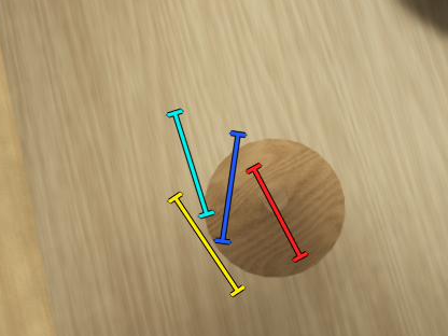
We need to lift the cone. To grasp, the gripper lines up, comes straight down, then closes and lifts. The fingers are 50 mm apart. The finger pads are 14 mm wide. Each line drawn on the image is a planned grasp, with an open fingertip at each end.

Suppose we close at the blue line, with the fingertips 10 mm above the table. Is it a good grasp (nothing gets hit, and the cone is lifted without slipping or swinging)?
No
